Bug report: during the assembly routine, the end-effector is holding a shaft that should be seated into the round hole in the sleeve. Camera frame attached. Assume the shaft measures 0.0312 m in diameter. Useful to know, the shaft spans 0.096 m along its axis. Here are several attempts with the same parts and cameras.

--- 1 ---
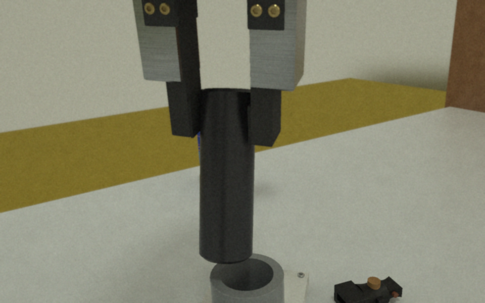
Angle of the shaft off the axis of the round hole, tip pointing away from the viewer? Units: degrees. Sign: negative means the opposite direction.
-13.2
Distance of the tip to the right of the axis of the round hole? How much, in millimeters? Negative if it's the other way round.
-11.5
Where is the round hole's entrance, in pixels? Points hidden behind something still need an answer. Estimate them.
(246, 273)

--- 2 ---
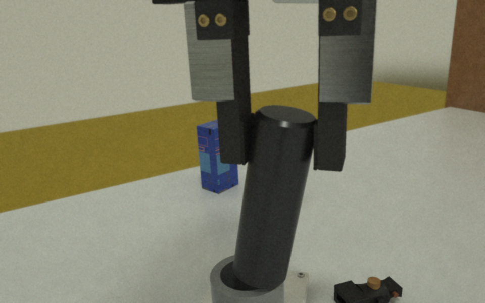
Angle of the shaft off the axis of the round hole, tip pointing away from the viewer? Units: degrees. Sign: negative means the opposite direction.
3.7
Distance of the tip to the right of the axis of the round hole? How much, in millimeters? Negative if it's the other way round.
7.3
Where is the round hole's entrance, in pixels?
(246, 273)

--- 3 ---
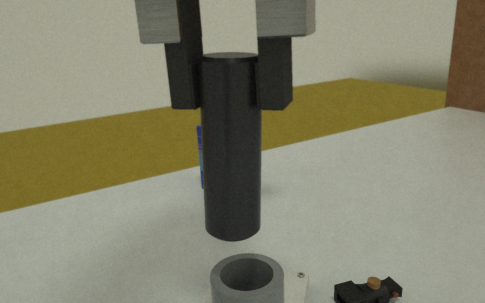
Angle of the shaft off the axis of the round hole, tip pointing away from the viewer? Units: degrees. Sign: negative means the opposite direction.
0.8
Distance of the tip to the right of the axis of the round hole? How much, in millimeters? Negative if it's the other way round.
-6.4
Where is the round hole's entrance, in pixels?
(246, 273)

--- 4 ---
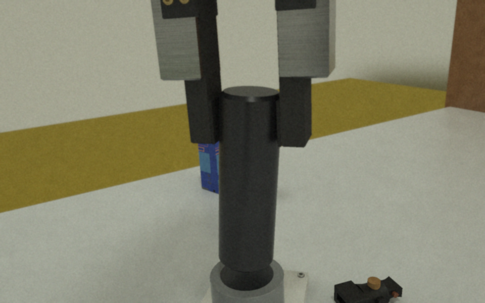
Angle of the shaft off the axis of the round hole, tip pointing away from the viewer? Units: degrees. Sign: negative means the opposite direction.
0.9
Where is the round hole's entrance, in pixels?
(246, 273)

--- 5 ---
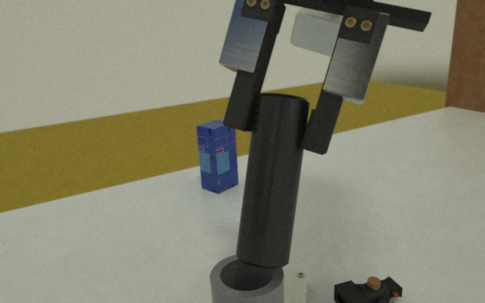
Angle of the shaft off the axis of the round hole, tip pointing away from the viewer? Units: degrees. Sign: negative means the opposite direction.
-18.1
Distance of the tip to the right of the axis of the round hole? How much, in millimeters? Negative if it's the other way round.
9.0
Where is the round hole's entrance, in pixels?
(246, 273)

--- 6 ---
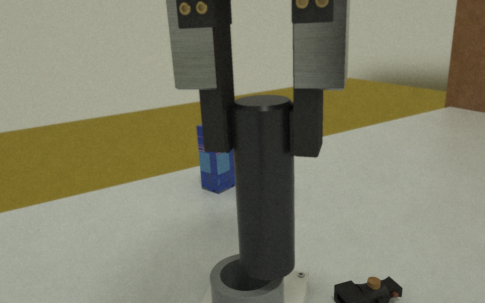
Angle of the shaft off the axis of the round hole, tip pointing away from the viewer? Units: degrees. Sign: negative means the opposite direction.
0.0
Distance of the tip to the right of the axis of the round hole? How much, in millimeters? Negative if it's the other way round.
12.1
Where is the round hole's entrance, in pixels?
(246, 273)

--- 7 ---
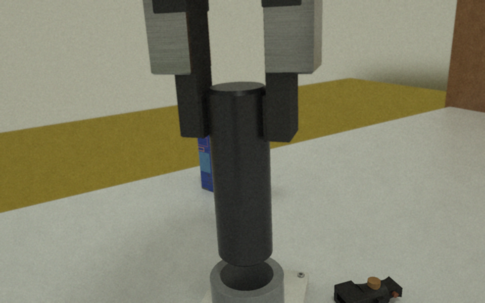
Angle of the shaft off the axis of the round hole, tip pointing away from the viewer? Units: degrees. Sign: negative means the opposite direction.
0.0
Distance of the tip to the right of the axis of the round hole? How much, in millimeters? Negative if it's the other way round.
0.0
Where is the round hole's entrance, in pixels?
(246, 273)

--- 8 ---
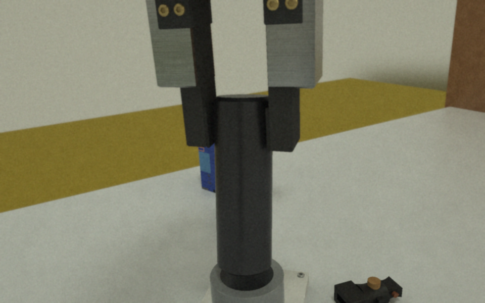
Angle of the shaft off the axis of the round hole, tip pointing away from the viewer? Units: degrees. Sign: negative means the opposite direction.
-7.0
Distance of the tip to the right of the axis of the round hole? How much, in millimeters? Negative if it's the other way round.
-1.0
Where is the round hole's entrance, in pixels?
(246, 273)
